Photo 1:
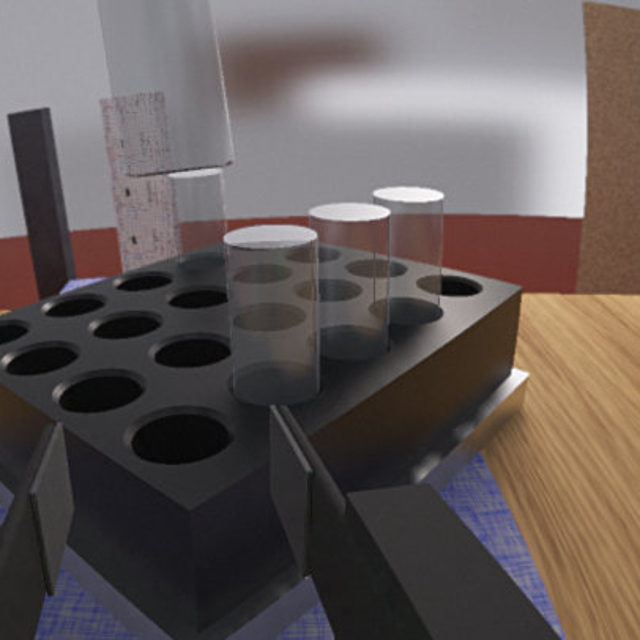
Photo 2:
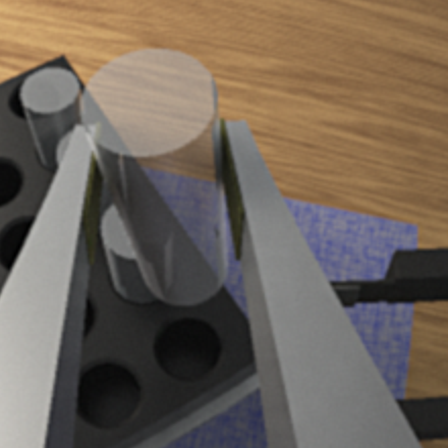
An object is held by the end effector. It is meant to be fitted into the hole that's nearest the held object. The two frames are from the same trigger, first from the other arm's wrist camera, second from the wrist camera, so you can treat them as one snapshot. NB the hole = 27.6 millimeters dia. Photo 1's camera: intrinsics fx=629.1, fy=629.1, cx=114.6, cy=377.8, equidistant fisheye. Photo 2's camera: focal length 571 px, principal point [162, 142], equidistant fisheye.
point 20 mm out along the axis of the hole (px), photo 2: [191, 333]
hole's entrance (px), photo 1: [179, 432]
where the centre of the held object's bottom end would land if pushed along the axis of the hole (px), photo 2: [181, 329]
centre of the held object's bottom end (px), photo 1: [179, 170]
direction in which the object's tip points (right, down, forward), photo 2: [0.12, 0.57, 0.81]
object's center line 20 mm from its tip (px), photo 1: [168, 90]
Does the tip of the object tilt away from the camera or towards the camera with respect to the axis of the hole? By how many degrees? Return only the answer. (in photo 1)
6 degrees towards
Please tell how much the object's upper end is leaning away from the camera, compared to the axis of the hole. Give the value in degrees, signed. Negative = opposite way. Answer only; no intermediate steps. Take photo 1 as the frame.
6
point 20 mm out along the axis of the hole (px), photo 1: [172, 368]
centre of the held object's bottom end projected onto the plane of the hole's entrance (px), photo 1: [203, 422]
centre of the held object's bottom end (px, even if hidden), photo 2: [185, 267]
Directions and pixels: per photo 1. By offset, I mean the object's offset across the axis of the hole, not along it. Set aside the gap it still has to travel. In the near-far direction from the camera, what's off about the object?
It's too far from the camera.
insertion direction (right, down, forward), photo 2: [0.01, 0.58, 0.81]
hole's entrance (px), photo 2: [189, 346]
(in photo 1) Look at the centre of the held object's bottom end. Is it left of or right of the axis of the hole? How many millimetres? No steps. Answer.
7.0 mm right
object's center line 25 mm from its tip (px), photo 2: [177, 233]
